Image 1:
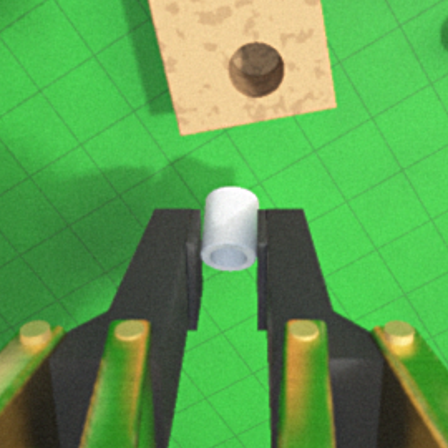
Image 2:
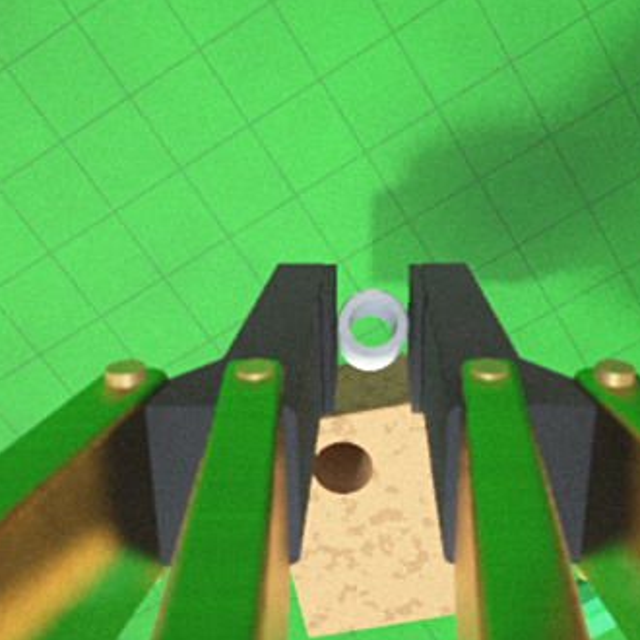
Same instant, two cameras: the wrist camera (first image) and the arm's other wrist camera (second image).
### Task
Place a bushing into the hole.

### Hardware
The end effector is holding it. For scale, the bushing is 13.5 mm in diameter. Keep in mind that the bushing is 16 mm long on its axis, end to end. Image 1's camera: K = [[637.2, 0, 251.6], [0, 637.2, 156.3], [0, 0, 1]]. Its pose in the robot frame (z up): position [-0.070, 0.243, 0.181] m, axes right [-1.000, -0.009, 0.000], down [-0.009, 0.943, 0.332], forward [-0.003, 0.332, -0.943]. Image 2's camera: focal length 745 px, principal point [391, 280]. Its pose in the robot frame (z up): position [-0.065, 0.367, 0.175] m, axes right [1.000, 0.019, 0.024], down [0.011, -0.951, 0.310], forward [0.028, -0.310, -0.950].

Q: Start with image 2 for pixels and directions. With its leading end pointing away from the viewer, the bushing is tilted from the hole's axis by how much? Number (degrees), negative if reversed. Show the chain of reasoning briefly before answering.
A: Leading end at [370, 337]
10 mm back along its center line: [372, 329]
If it were straight, that would be at [370, 356]
The difference has a component of 24.9 px toward the viewer
At about 4.73 px/mm, that's 24.9 / 4.73 = 5.3 mm
Its tail end leans asin(5.3 / 10) = 32° that way, so its leading end points away from the viewer
Answer: 32
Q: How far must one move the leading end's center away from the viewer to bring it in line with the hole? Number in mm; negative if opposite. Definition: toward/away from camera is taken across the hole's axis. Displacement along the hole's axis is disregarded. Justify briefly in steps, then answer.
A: Leading end at [370, 337], hole at [343, 468]
Gap along the axis ≈ 3.7 mm
Pushed straight in, it lands at [370, 330]
Its miss has a component of 138.4 px toward the viewer
Scale that way ≈ 4.09 px/mm
Offset = 138.4 / 4.09 = 33.8 mm
Answer: 33.8
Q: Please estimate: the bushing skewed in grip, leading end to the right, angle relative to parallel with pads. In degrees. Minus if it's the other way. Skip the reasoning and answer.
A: -2
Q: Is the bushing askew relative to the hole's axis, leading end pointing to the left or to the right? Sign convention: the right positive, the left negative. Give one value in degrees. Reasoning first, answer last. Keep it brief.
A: Leading end at [370, 337]
10 mm back along its center line: [372, 329]
If it were straight, that would be at [370, 356]
The difference has a component of 0.5 px to the right
At about 5.11 px/mm, that's 0.5 / 5.11 = 0.1 mm
Its tail end leans asin(0.1 / 10) = 1° that way, so its leading end points to the left
Answer: -1
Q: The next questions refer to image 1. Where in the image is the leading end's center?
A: [232, 203]
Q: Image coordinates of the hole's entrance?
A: [256, 70]
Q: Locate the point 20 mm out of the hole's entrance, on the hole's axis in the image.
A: [257, 89]
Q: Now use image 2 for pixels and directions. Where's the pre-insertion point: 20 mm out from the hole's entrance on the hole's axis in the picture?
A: [339, 522]
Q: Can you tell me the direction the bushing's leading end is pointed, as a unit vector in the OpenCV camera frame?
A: [-0.06, 0.24, 0.97]
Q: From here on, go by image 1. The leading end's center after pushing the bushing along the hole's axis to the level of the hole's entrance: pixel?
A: [232, 197]
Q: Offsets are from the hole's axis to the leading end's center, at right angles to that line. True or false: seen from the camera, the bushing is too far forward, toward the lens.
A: False
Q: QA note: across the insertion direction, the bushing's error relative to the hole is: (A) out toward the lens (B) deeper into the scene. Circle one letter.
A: B
